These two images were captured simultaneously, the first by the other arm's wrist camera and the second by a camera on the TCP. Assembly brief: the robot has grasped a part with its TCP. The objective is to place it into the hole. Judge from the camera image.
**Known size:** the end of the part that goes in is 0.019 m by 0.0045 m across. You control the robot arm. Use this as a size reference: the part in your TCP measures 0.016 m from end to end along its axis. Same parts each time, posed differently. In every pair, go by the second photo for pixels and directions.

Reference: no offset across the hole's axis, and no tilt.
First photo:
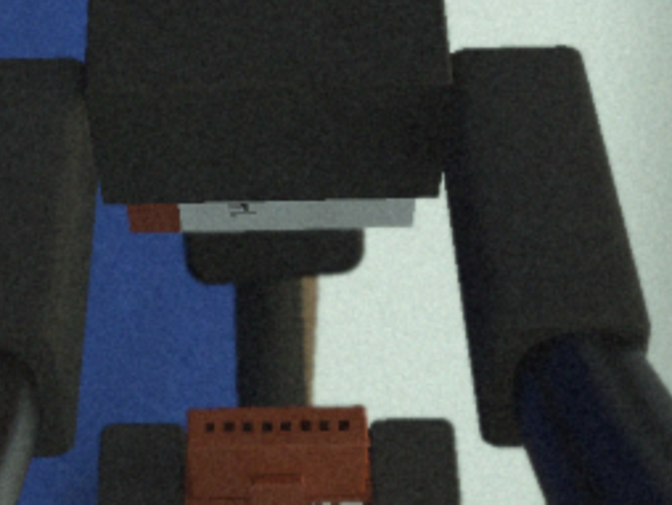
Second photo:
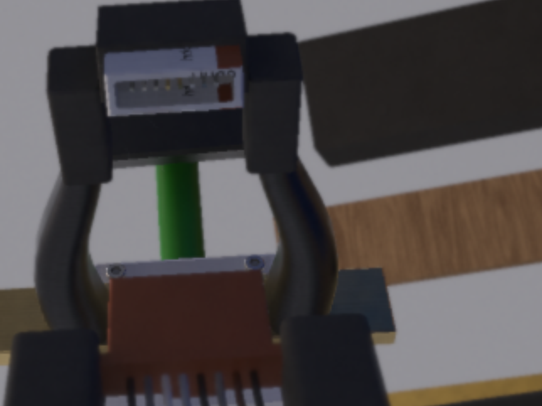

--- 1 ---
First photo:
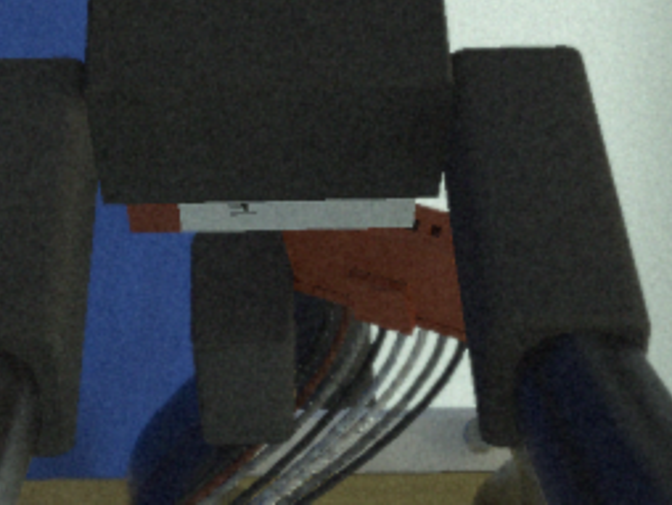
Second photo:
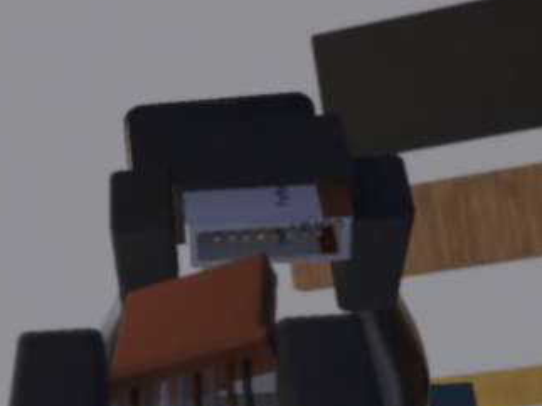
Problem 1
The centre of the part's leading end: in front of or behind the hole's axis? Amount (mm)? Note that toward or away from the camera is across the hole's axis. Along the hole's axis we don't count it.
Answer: In front, 4.7 mm
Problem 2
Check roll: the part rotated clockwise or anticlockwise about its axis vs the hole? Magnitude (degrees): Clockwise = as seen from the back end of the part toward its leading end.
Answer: Anticlockwise, 22.6°
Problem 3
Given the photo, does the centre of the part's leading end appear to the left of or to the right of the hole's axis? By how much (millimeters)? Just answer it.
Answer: Left, 9.4 mm
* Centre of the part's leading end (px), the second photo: [201, 284]
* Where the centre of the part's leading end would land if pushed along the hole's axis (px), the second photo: [196, 223]

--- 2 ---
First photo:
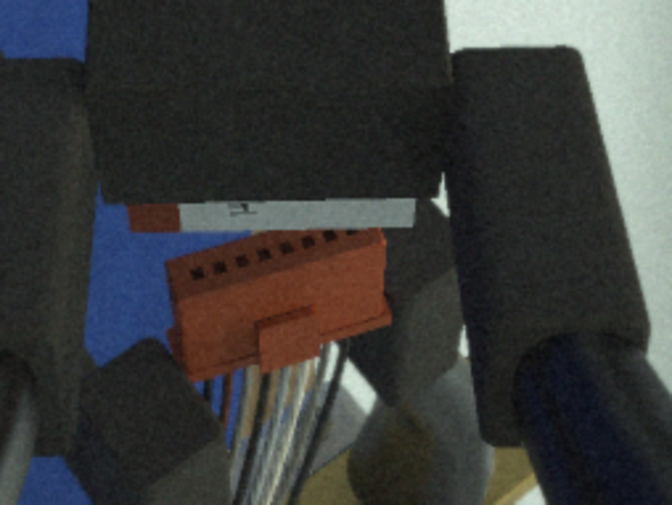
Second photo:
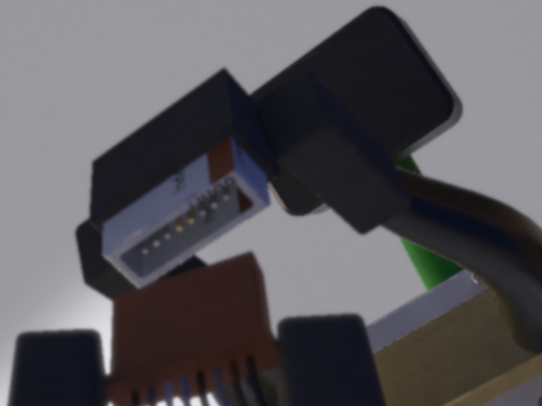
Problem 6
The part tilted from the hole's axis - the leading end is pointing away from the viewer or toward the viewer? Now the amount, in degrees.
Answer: Toward, 0.4°
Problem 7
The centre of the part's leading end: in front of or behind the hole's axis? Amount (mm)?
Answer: Behind, 0.1 mm
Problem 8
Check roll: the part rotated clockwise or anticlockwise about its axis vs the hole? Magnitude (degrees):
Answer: Clockwise, 16.1°
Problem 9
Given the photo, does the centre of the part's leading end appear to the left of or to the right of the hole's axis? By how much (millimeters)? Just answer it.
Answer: Left, 0.2 mm
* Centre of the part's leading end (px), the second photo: [187, 285]
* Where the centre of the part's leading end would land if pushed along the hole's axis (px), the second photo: [183, 232]

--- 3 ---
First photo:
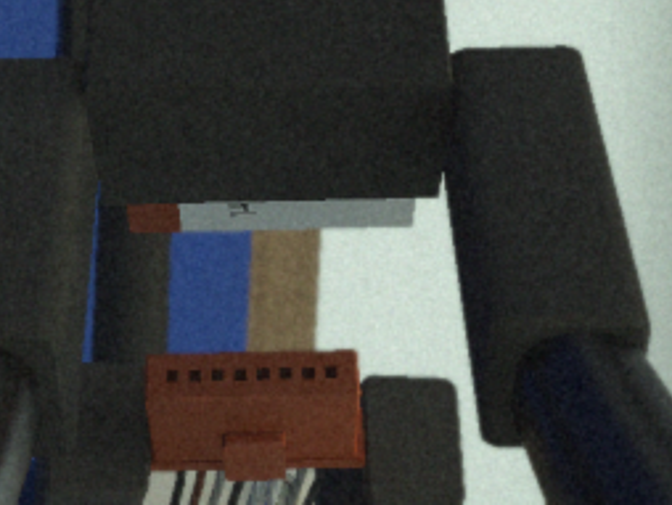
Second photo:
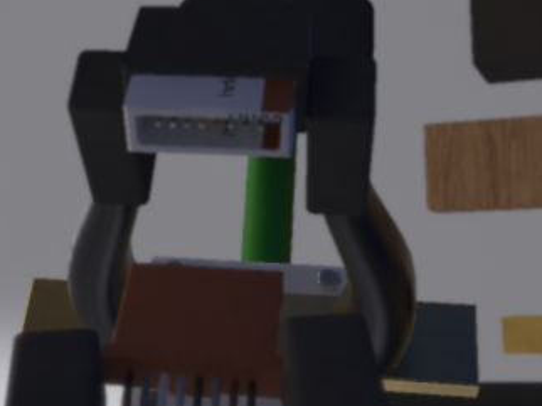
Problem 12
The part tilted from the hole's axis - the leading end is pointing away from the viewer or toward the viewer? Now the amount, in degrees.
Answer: 0.0°
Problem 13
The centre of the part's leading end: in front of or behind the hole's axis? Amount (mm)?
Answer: Behind, 6.6 mm
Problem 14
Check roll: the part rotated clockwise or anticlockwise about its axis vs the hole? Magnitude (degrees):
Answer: Clockwise, 0.2°
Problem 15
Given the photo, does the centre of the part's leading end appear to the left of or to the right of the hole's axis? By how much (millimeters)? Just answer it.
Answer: Right, 3.3 mm
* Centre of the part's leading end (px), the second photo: [207, 277]
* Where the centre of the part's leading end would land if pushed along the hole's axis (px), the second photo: [224, 174]

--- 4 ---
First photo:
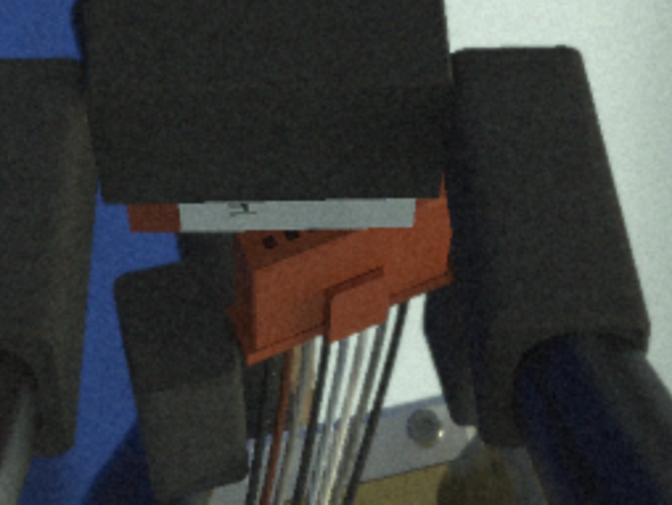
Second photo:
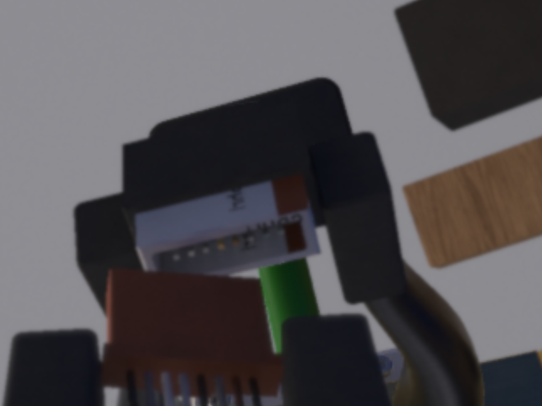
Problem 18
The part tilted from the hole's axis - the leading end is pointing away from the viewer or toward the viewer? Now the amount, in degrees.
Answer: Toward, 0.4°
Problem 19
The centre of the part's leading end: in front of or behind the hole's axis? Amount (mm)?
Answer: Behind, 1.0 mm
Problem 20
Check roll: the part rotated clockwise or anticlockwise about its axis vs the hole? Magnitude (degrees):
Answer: Clockwise, 22.3°
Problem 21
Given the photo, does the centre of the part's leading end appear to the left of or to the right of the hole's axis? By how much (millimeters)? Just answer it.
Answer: Left, 6.2 mm
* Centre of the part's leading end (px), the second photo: [183, 285]
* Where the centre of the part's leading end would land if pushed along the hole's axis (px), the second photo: [182, 262]

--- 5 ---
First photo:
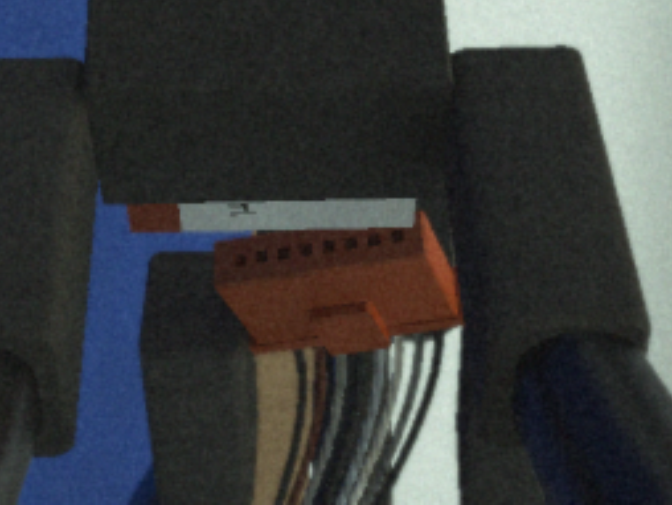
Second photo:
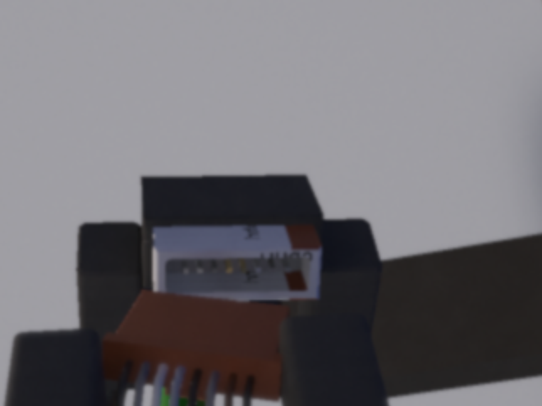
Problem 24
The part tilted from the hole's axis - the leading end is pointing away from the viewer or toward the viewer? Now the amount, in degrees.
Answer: Away, 6.7°
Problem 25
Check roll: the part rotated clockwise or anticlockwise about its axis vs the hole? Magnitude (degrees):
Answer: Clockwise, 1.0°
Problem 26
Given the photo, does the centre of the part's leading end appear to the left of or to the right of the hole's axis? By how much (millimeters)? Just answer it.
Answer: Left, 3.9 mm
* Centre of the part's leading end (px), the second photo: [214, 313]
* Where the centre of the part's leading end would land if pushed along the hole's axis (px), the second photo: [208, 276]
